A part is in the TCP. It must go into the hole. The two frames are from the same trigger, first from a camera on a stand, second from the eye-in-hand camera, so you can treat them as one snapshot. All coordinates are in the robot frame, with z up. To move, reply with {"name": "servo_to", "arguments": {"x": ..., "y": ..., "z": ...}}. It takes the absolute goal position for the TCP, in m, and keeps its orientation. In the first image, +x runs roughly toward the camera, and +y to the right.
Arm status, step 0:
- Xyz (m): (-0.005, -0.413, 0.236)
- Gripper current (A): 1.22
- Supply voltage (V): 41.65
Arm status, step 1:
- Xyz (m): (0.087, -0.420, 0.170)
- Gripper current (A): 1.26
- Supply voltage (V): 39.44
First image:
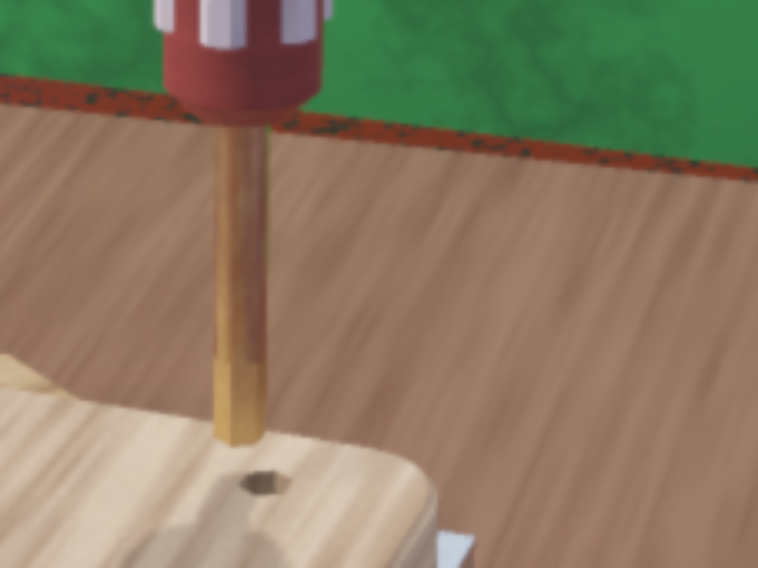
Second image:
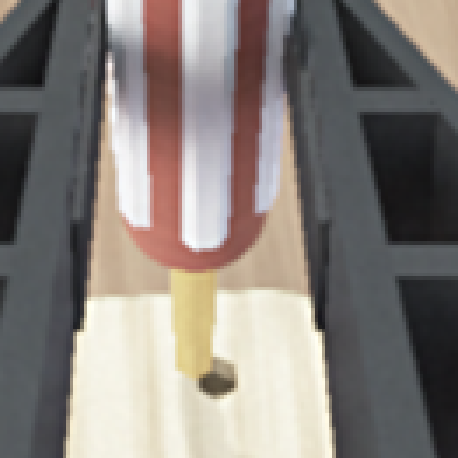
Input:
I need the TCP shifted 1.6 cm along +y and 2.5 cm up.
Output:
{"name": "servo_to", "arguments": {"x": 0.087, "y": -0.404, "z": 0.195}}
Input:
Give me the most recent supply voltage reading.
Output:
39.44 V
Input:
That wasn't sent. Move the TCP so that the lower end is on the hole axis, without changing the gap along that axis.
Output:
{"name": "servo_to", "arguments": {"x": 0.089, "y": -0.417, "z": 0.170}}
